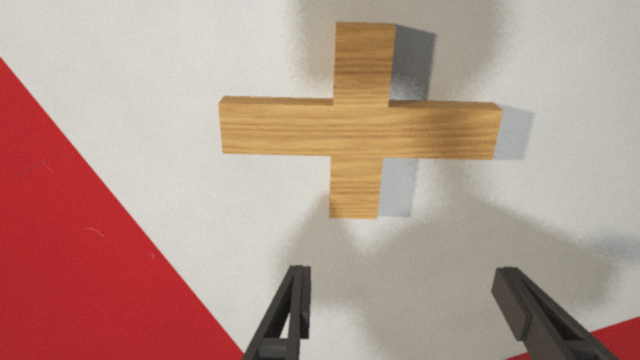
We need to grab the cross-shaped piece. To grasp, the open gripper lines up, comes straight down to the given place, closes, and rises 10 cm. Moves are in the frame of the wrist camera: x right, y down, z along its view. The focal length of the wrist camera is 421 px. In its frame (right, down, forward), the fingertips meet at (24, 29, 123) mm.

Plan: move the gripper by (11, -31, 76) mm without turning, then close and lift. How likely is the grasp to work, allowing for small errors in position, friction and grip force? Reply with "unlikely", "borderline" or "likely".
unlikely

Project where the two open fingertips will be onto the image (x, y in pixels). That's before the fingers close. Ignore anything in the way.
(338, 174) and (450, 175)

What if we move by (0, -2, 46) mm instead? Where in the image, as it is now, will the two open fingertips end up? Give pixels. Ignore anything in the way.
(313, 246) and (446, 247)
